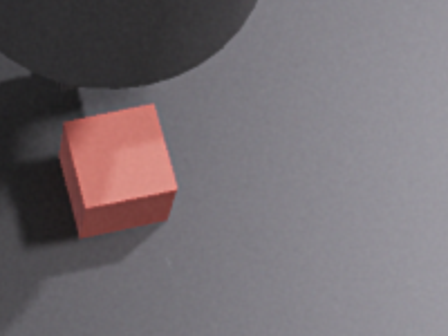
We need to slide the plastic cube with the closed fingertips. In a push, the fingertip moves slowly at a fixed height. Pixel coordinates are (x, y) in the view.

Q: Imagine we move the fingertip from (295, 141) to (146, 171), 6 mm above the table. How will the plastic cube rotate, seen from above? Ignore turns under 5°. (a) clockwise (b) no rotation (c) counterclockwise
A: b

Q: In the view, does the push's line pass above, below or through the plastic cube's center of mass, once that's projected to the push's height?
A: Through it

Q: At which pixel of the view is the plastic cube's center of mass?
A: (116, 172)
